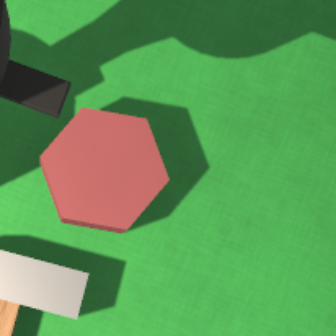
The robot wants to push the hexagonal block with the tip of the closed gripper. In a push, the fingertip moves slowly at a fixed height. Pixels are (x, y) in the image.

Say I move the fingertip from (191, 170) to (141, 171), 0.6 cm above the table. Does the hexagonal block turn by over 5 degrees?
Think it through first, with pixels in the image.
In the image, it goes mostly left.
The center of mass is at (102, 172).
The push's line passes through the center of mass.
Pushing left, through the center of mass, slides it with almost no turn.
Answer: No
